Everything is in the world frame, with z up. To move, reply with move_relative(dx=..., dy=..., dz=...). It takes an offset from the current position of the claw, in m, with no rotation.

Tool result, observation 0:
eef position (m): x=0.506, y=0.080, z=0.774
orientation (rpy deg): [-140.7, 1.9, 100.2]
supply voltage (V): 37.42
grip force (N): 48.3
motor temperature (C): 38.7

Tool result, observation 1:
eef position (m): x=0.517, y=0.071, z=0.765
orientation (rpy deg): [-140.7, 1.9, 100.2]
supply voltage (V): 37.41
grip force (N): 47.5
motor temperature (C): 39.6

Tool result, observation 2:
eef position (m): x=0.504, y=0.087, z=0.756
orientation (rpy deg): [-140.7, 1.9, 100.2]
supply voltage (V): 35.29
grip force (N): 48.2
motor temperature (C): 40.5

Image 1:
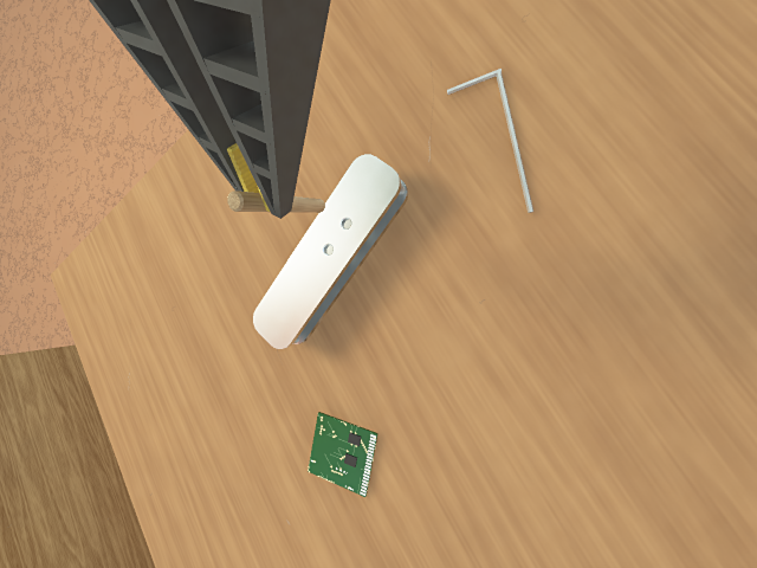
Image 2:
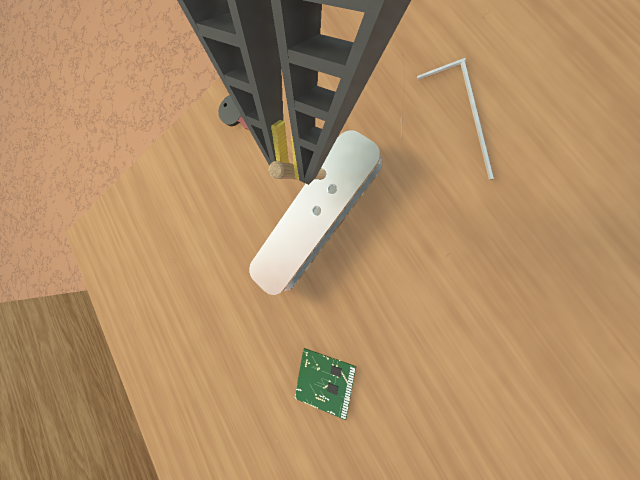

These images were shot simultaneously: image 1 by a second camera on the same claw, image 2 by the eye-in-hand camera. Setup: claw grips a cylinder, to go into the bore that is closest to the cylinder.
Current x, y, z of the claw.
x=0.504, y=0.087, z=0.756

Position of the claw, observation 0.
x=0.506, y=0.080, z=0.774
